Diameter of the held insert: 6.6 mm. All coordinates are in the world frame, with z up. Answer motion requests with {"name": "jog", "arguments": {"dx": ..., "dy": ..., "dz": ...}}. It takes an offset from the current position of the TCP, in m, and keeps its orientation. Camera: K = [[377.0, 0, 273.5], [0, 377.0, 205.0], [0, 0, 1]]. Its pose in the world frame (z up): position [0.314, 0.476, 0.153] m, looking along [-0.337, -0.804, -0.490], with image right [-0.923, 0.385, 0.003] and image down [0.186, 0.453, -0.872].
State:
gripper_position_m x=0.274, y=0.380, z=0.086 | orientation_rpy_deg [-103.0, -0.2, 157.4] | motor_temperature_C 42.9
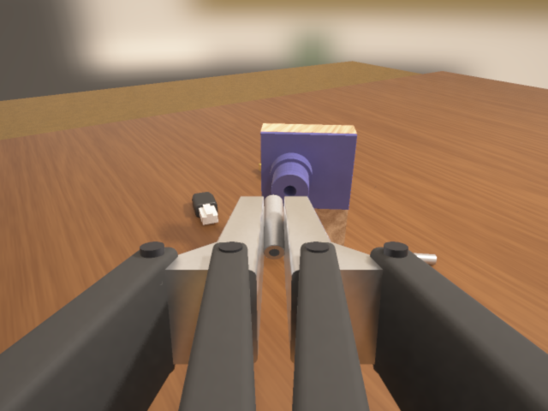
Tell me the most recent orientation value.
[-103.0, -0.2, 157.4]
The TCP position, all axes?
x=0.274, y=0.380, z=0.086
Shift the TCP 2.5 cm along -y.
{"name": "jog", "arguments": {"dx": 0.000, "dy": -0.025, "dz": 0.000}}
